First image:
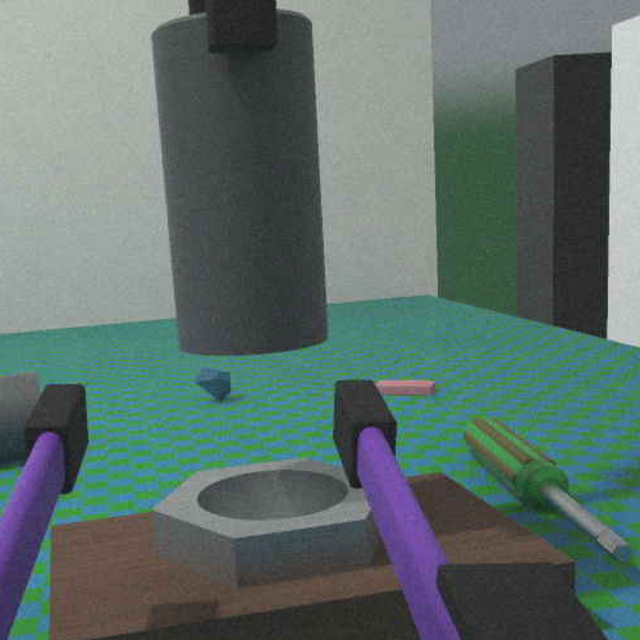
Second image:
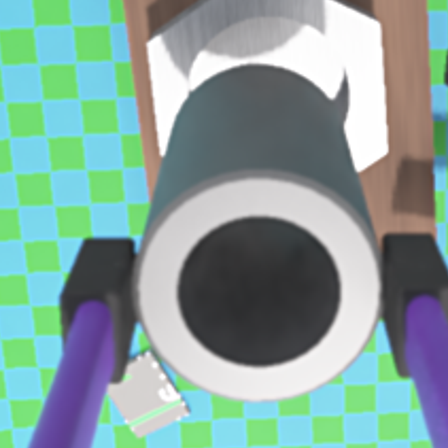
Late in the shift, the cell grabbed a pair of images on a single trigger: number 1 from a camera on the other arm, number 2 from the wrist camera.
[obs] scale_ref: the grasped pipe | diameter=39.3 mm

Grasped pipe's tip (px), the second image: (258,152)
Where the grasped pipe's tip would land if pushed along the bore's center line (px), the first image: (264,490)
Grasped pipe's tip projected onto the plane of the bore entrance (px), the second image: (257,106)
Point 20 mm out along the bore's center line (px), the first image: (267,421)
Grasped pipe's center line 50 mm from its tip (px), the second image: (258,231)
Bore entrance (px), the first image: (272,493)
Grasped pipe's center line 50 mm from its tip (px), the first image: (239,145)
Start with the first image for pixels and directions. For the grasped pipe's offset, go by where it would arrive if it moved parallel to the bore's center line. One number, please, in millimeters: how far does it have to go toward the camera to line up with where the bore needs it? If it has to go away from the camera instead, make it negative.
+2.6 mm
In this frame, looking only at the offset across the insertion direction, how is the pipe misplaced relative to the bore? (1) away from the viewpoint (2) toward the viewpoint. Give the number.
1
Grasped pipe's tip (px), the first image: (253,342)
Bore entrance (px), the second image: (269,99)
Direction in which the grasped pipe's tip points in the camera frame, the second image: [-0.03, -0.36, 0.93]
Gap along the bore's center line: 40.9 mm
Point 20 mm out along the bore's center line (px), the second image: (270,119)
